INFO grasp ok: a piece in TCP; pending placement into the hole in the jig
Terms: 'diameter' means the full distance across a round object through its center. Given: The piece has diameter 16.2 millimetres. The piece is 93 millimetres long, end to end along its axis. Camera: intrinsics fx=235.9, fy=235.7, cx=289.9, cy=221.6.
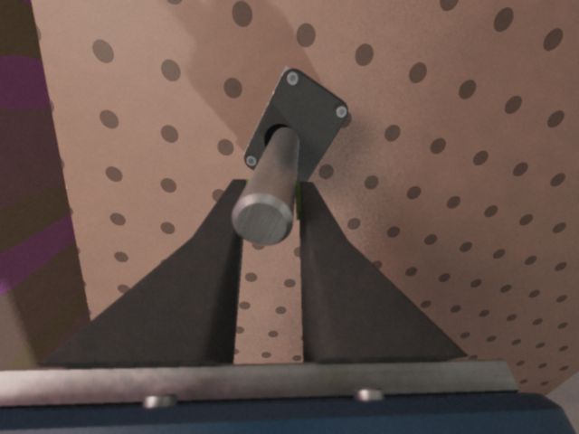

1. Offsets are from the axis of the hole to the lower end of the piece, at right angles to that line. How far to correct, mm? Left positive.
3.4 mm
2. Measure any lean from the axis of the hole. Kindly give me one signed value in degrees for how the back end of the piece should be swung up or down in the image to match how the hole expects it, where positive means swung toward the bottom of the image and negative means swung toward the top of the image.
-4°
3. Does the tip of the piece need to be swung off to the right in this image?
No.
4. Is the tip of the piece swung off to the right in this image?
Yes.
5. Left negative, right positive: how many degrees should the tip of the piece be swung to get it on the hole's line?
-6°
